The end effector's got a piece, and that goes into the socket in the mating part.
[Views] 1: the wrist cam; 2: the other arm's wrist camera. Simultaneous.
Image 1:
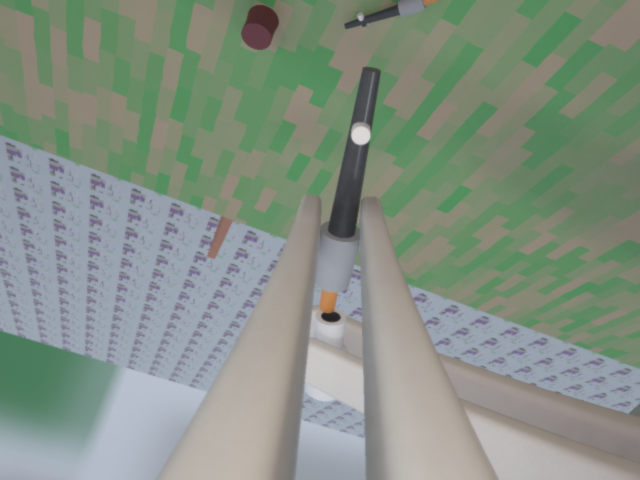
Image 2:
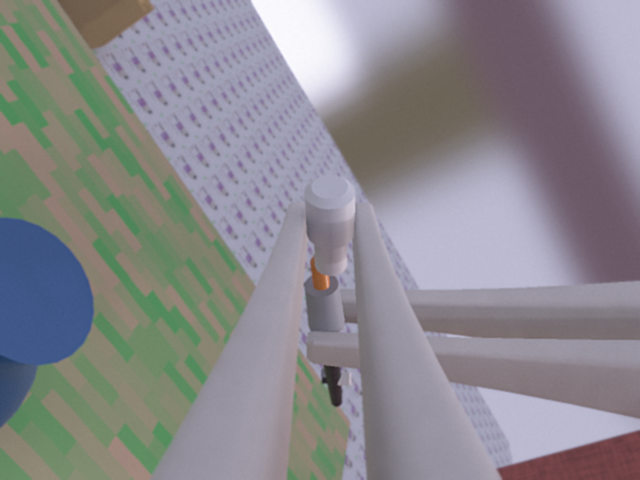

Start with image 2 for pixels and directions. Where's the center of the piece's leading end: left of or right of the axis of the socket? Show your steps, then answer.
Leading end at [318, 260], socket at [330, 263]
Gap along the axis ≈ 0.4 mm
Pushed straight in, it lands at [318, 259]
Its miss has a component of 12.6 px left
Scale that way ≈ 4.2 px/mm
Offset = 12.6 / 4.2 = 3.0 mm
Final answer: left
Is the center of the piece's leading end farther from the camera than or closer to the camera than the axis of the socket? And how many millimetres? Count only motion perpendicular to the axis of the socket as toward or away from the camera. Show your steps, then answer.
Image 2: leading end at [318, 260], socket at [330, 263]
Image 1: leading end at [326, 307], socket at [330, 316]
Let g be the gap along the axis, d the offset away from image 2's camera, and s the offset to the right in image 2
s ≈ -3.0 mm
In image 2 it looks -0.8 mm out along the axis: 0.67 g - 0.75 d - 0.01 s = -0.8
In image 1 it looks -1.2 mm across the axis (right is positive): -1.0 d - 0.07 s = -1.2
Solving: g = 0.3 mm, d = 1.4 mm
Final answer: farther, 1.4 mm
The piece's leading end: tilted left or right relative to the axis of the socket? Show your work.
Leading end at [318, 260]
50 mm back along its center line: [334, 382]
If it were straight, that would be at [322, 371]
The difference has a component of 11.1 px right
At about 3.33 px/mm, that's 11.1 / 3.33 = 3.3 mm
Its back end leans asin(3.3 / 50) = 4° that way, so its leading end points left
Final answer: left
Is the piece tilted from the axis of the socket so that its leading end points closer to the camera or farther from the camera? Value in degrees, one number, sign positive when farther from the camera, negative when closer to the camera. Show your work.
Leading end at [318, 260]
50 mm back along its center line: [334, 382]
If it were straight, that would be at [322, 371]
The difference has a component of 12.4 px closer to the camera
At about 2.95 px/mm, that's 12.4 / 2.95 = 4.2 mm
Its back end leans asin(4.2 / 50) = 5° that way, so its leading end points farther from the camera
Final answer: +5
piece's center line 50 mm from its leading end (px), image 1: [362, 118]
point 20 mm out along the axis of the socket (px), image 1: [337, 244]
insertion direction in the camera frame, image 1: [-0.07, 0.89, 0.45]
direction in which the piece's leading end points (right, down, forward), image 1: [-0.14, 0.85, 0.51]
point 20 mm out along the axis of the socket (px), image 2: [331, 314]
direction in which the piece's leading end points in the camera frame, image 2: [-0.09, -0.75, -0.65]
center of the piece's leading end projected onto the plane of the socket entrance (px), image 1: [326, 309]
